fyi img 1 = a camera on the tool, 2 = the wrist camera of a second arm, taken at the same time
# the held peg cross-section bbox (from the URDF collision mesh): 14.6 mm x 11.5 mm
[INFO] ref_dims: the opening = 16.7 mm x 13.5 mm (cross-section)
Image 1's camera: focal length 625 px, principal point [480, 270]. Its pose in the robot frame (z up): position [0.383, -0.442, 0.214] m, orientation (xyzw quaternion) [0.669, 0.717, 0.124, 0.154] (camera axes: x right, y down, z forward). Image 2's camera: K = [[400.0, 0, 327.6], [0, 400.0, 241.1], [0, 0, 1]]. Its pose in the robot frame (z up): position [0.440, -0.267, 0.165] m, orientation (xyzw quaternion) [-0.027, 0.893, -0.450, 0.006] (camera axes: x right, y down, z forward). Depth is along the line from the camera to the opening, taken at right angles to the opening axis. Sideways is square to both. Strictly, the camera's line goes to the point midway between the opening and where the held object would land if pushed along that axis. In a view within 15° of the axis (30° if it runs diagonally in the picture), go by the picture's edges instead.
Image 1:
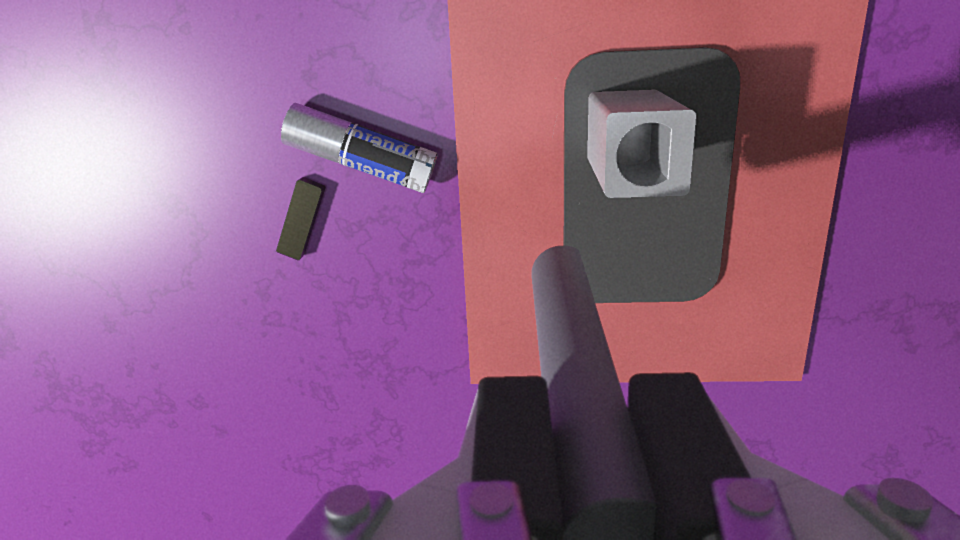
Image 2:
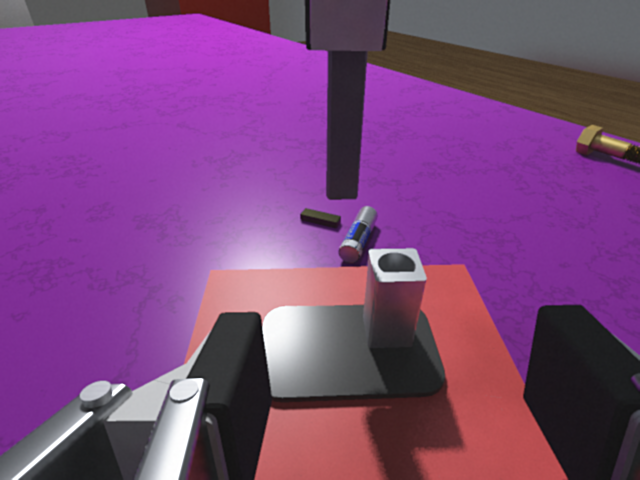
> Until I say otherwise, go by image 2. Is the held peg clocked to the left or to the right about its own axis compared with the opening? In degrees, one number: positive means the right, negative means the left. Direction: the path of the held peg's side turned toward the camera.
0
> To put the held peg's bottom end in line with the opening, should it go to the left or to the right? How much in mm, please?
Right, 27.3 mm
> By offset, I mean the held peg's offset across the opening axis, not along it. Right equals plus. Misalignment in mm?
-27.3 mm
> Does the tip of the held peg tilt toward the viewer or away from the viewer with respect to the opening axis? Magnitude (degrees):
Away, 1°
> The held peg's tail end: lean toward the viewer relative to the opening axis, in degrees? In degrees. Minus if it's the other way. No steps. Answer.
+1
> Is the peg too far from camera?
Yes
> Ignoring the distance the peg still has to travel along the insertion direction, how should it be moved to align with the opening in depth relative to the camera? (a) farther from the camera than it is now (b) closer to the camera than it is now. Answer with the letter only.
b
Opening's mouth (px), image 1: [648, 155]
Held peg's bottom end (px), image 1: [561, 273]
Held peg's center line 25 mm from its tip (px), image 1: [571, 320]
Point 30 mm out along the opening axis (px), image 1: [676, 185]
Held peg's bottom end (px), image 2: [341, 195]
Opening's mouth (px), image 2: [396, 264]
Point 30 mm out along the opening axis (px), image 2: [405, 206]
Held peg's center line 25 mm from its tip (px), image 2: [343, 143]
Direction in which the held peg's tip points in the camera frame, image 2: [-0.01, 0.79, 0.61]
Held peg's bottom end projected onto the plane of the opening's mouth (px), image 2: [340, 234]
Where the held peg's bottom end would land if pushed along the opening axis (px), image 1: [556, 242]
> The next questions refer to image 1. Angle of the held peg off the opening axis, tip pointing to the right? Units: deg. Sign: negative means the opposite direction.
-1
